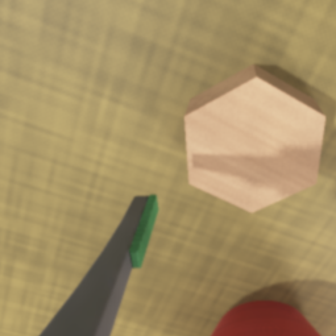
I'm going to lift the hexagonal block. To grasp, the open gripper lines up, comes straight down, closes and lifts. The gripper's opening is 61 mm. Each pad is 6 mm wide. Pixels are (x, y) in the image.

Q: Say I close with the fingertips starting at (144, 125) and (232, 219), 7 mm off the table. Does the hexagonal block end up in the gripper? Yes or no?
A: No
